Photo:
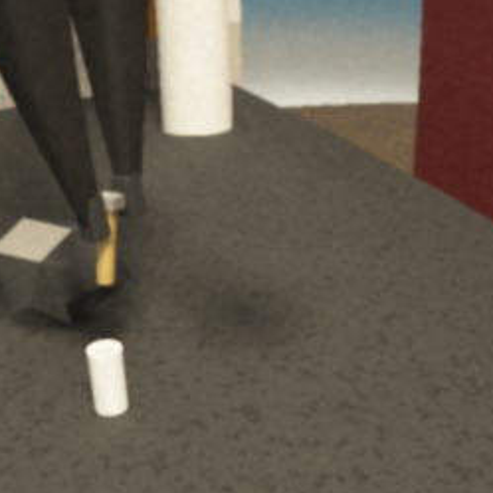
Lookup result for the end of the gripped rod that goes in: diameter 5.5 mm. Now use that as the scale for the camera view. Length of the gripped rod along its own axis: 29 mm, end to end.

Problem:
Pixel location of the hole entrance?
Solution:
(104, 348)
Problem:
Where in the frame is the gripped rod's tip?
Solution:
(105, 282)
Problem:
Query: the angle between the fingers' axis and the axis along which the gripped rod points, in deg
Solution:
18
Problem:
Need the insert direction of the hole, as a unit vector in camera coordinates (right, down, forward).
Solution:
[0.02, 0.82, 0.57]
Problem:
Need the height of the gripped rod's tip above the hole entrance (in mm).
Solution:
23.3
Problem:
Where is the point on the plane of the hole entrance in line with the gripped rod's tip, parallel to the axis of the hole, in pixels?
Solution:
(112, 345)
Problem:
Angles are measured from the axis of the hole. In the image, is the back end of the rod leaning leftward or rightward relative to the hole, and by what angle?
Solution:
Rightward, 7°
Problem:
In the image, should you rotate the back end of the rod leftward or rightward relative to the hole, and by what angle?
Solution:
Leftward, 7°
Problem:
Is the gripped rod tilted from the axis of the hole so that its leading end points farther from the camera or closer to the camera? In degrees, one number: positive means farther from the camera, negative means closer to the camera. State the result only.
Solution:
-6
